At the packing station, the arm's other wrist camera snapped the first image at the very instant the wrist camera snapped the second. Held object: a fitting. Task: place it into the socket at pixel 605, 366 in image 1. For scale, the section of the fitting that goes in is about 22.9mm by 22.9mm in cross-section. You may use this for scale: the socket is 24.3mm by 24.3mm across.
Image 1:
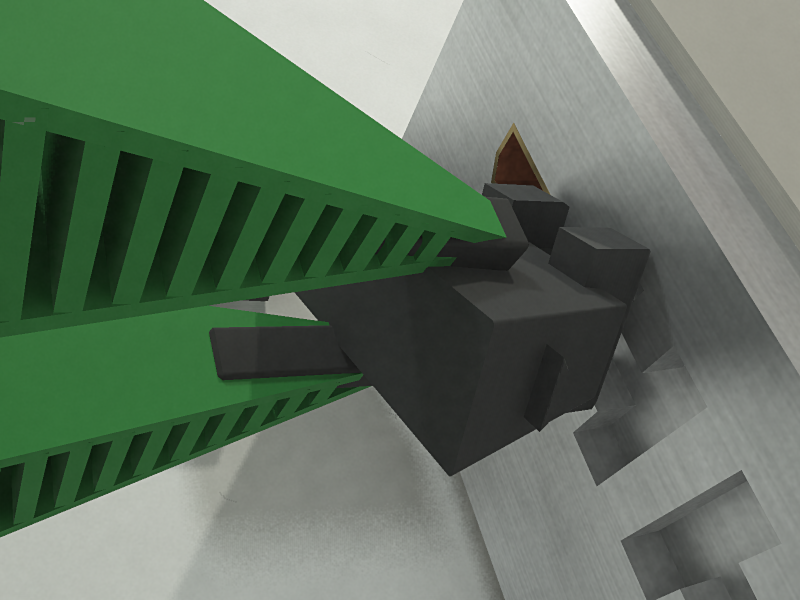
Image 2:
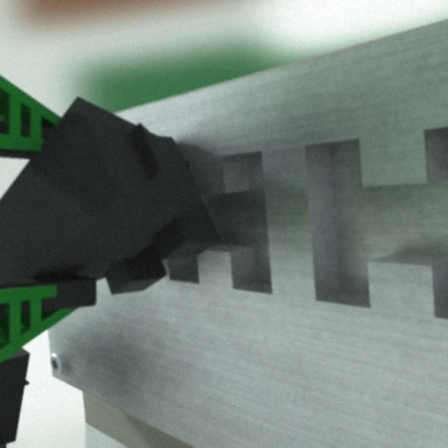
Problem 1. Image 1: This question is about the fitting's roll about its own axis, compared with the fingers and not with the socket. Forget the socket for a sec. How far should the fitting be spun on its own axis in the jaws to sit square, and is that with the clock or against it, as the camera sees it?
29 degrees with the clock
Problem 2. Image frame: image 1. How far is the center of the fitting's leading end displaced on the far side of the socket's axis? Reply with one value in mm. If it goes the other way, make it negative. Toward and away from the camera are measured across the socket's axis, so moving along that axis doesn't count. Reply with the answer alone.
+4.0
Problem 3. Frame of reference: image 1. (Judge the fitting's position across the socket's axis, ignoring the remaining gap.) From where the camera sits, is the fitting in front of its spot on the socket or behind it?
behind
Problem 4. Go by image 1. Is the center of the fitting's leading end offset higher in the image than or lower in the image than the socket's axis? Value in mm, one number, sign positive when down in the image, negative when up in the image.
-10.5
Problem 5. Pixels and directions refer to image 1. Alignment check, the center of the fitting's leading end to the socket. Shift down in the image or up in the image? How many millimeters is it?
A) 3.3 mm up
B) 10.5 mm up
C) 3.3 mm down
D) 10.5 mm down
D
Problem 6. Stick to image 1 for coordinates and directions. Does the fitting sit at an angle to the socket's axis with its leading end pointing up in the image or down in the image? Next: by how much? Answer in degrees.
1° down
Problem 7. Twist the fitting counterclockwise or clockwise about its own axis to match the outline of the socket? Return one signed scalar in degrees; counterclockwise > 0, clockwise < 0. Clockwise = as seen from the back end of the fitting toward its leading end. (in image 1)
-29
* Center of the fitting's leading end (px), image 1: (567, 292)
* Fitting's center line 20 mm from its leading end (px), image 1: (447, 297)
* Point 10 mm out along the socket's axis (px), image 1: (544, 375)
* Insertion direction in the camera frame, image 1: [0.90, -0.07, 0.43]
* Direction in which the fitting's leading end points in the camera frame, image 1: [0.86, -0.04, 0.51]
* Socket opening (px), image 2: (210, 222)
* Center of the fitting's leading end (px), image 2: (161, 216)
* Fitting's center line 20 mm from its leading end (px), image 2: (81, 218)
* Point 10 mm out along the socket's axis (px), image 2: (171, 229)
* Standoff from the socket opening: 1.7 mm
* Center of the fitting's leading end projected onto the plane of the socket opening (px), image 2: (167, 215)
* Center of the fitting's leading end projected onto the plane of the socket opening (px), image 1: (577, 291)
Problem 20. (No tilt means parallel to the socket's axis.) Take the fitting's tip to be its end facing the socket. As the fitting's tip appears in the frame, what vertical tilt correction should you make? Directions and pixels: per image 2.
Tip tilted up
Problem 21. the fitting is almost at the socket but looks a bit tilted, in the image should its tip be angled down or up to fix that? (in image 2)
its tip should be angled up.
